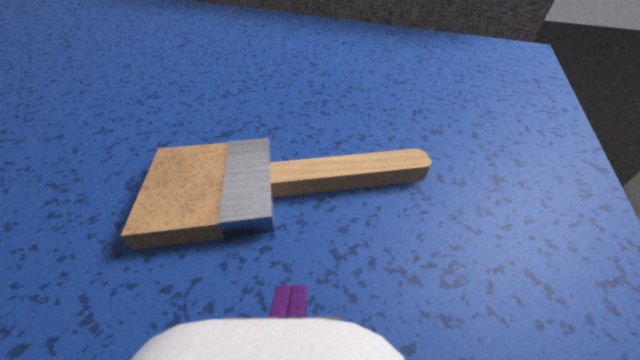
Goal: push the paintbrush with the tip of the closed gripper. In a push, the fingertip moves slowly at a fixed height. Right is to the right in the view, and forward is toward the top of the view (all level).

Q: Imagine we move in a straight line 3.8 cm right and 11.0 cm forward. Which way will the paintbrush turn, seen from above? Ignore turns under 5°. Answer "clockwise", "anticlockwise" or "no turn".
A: anticlockwise
